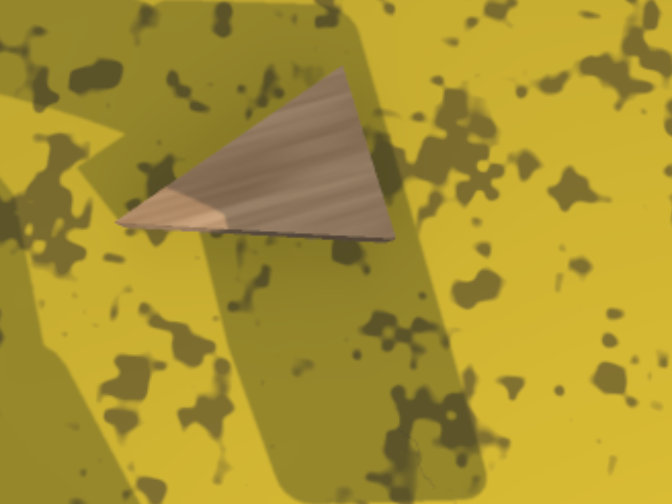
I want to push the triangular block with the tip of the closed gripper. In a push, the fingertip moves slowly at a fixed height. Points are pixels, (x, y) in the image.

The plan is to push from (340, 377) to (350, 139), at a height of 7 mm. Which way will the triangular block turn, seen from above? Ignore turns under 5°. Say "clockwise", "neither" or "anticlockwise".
anticlockwise
